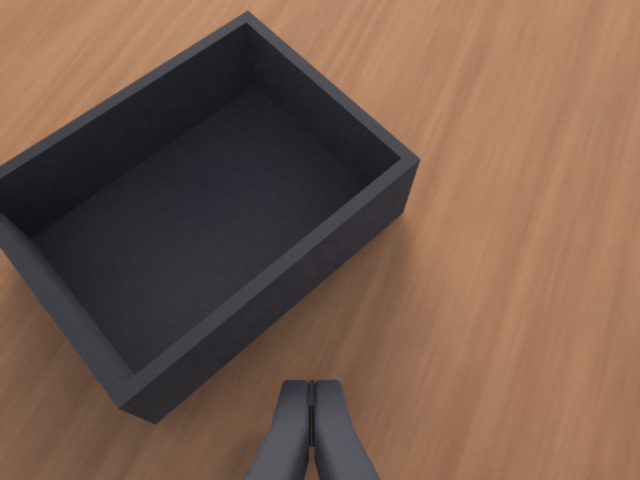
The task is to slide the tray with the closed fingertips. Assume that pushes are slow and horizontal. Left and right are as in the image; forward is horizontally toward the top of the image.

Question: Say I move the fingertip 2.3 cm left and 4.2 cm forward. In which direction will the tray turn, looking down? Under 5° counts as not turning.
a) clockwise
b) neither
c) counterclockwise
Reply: b

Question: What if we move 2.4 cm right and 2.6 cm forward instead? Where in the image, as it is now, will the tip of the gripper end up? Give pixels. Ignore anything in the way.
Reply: (386, 314)
